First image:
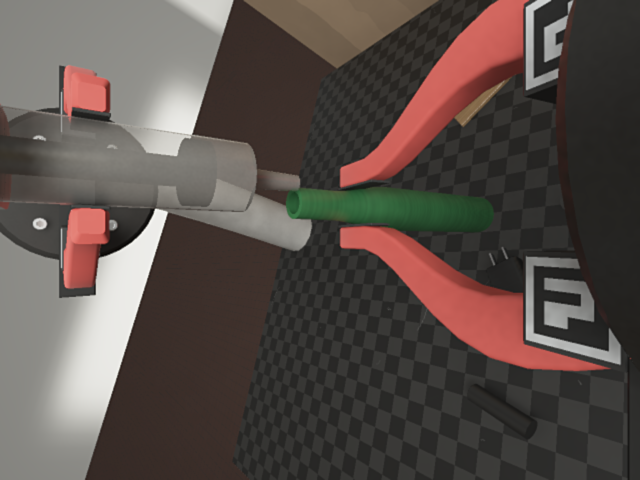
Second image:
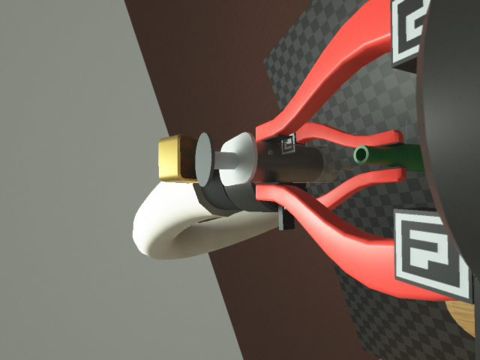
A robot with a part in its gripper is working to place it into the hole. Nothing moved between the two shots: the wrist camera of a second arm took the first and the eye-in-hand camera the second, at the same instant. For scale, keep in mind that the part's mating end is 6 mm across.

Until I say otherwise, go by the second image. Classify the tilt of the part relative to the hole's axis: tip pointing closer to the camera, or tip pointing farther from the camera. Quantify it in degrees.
0°

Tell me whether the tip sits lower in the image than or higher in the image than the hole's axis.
lower

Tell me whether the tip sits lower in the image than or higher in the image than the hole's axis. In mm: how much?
6.6 mm lower

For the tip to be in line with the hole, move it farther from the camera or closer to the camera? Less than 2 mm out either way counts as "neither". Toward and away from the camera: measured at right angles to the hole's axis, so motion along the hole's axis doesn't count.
closer

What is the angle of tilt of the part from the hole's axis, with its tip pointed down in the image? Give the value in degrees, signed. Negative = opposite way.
0

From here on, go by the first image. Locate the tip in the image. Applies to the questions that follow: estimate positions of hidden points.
[296, 183]

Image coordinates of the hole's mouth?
[293, 203]

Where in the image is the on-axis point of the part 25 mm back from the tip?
[217, 175]

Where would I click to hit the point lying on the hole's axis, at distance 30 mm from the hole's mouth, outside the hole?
[201, 197]

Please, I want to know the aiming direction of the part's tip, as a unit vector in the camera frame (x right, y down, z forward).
[0.83, 0.00, 0.56]

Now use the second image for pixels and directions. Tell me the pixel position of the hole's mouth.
[360, 154]

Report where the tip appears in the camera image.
[351, 165]

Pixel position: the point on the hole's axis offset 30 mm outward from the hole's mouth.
[317, 151]

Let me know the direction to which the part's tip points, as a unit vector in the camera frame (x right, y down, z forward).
[0.91, 0.01, 0.42]

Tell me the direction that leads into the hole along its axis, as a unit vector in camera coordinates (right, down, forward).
[0.91, 0.01, 0.41]

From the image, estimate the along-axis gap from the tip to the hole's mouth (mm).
2.0

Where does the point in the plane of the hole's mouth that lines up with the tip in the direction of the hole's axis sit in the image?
[354, 166]

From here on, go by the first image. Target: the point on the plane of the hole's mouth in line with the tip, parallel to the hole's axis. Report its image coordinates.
[301, 183]

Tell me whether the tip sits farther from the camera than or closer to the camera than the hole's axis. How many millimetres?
4.1 mm closer

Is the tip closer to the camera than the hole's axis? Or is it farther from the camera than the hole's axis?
closer
